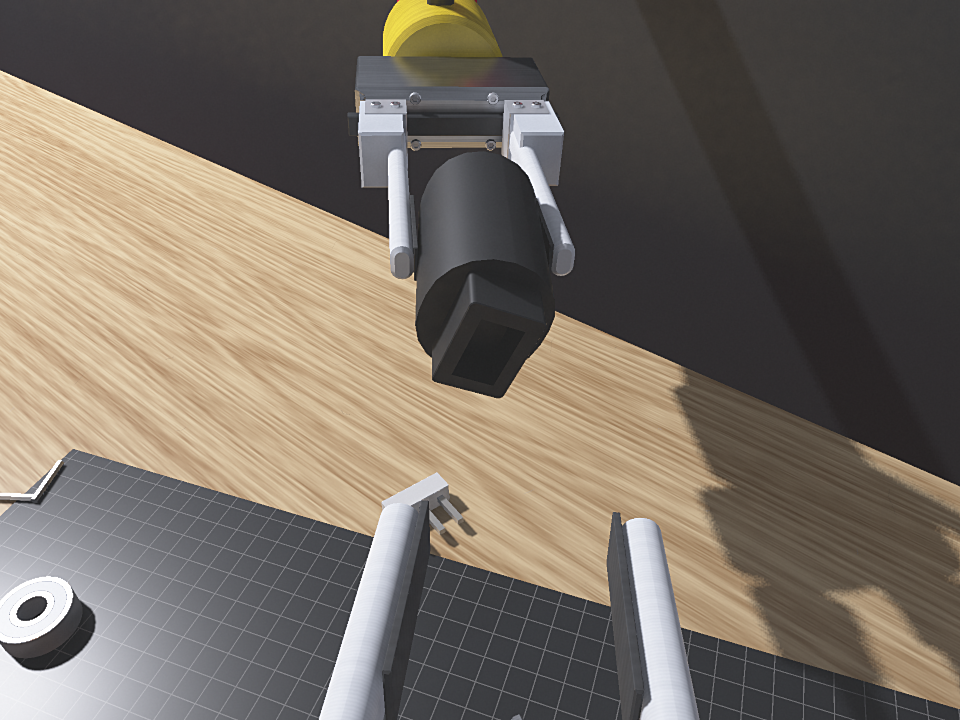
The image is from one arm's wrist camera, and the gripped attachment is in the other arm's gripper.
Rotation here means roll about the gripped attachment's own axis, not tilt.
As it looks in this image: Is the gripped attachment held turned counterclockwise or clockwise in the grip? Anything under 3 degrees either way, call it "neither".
Clockwise
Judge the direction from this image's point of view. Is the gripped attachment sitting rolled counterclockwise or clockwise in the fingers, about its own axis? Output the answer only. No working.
Clockwise
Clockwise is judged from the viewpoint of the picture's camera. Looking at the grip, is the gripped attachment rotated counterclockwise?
No
